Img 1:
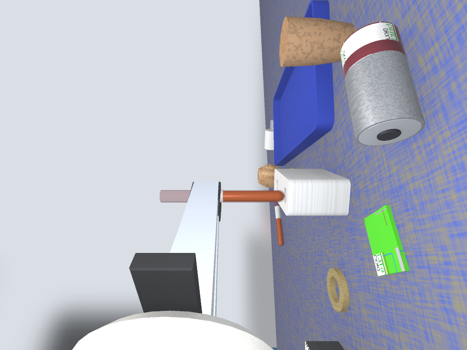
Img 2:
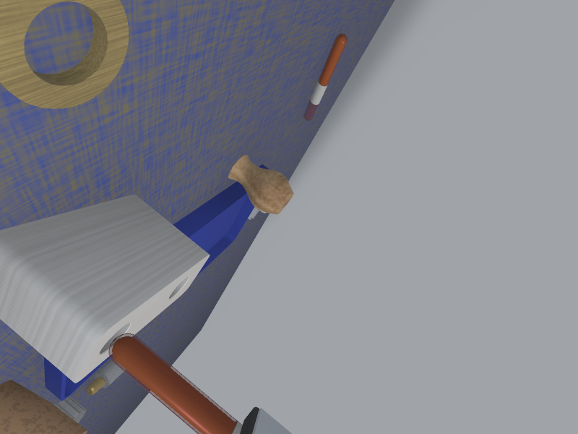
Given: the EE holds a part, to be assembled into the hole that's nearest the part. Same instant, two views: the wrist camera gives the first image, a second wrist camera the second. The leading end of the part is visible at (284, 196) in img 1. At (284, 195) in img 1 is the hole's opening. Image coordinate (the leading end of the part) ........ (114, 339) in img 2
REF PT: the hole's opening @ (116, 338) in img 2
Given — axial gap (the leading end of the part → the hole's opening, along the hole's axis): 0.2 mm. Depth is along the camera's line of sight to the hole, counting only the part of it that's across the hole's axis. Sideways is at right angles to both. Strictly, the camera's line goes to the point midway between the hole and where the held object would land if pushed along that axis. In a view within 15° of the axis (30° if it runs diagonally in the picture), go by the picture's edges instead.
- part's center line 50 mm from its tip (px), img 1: (216, 196)
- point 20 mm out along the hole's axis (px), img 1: (257, 195)
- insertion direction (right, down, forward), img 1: [1.00, 0.00, 0.00]
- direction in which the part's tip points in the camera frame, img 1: [1.00, 0.00, 0.00]
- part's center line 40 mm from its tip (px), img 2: (214, 423)
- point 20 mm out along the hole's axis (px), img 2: (164, 379)
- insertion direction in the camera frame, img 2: [-0.78, -0.62, 0.05]
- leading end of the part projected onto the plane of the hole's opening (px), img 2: (114, 339)
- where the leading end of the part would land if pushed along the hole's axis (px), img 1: (285, 196)
